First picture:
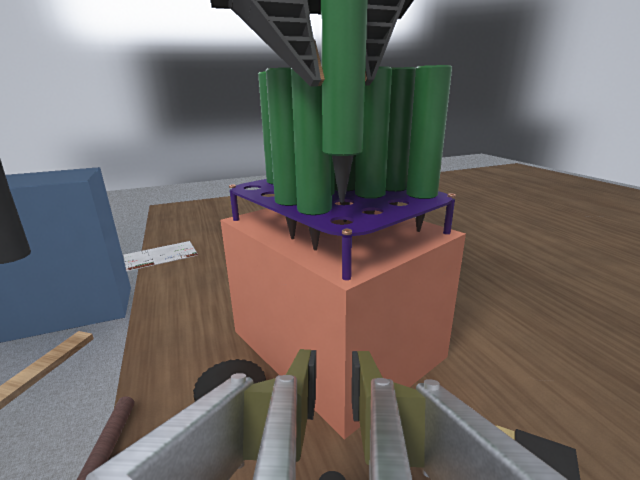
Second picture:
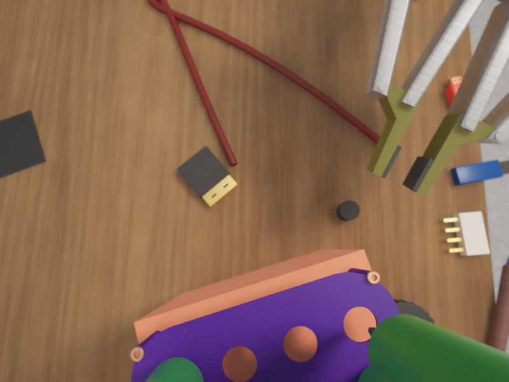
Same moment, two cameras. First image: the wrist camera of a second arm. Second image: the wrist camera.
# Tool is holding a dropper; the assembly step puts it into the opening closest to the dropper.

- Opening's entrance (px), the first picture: [342, 220]
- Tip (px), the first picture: [342, 201]
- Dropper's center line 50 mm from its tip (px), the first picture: [343, 104]
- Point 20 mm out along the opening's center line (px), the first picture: [342, 185]
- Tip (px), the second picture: [371, 330]
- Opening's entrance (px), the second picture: [360, 324]
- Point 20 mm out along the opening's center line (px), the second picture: [380, 337]
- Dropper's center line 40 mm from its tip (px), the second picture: [429, 369]
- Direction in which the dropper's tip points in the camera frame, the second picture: [0.00, 0.18, 0.98]
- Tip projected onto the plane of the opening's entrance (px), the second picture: [361, 323]
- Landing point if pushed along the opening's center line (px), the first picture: [341, 220]
